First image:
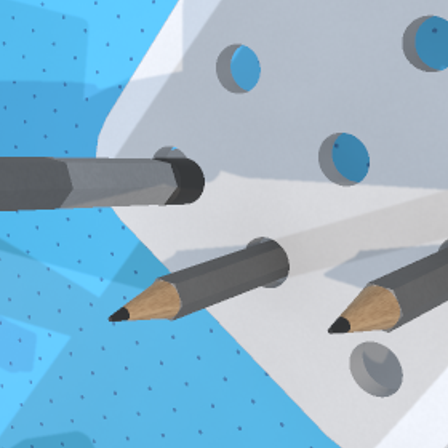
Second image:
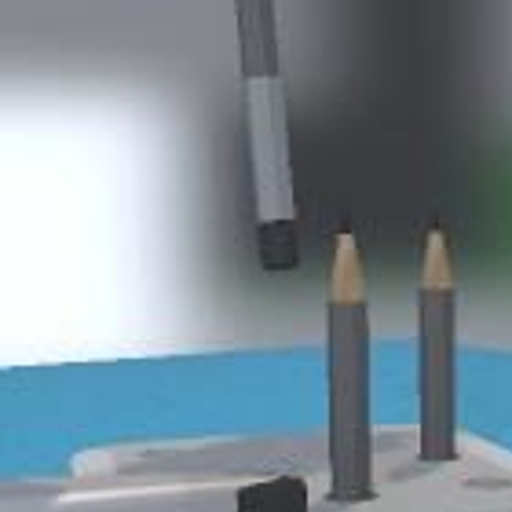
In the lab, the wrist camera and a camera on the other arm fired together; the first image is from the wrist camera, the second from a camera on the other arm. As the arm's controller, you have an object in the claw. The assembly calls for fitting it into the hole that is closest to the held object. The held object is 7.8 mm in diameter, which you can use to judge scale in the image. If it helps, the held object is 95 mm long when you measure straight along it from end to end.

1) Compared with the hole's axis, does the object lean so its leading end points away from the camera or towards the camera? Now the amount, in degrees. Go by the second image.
6° towards

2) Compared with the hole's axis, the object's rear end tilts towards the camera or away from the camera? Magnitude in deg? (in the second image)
6° away

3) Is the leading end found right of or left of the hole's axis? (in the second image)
Left

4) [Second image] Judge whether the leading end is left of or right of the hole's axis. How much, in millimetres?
5.5 mm left

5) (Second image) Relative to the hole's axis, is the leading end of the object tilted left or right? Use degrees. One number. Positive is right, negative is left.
4

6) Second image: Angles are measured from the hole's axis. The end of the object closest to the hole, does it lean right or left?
It leans right.

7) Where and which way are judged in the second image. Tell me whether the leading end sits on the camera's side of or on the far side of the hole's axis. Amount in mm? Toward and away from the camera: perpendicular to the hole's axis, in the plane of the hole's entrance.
6.1 mm to the camera's side

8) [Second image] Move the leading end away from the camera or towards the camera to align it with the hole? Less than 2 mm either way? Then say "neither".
Away

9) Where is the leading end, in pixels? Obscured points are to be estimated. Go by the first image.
[187, 180]

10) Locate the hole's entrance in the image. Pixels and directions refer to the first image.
[343, 159]

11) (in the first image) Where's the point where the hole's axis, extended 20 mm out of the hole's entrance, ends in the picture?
[292, 172]

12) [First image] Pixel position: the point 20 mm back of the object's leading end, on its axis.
[120, 181]

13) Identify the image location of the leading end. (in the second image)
[281, 269]

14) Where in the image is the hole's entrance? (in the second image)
[313, 467]

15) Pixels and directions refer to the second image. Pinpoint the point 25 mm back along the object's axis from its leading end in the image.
[268, 144]

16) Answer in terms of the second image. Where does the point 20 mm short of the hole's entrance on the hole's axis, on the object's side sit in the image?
[310, 372]

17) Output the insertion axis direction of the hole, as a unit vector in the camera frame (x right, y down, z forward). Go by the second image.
[0.02, 0.99, 0.12]

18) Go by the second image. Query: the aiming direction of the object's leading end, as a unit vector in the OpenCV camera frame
[0.10, 0.99, 0.02]

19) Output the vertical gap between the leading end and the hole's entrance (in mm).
41.3

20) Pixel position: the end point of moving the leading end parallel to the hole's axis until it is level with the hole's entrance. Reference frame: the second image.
[286, 474]

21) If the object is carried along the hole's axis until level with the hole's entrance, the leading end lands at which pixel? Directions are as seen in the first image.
[303, 153]
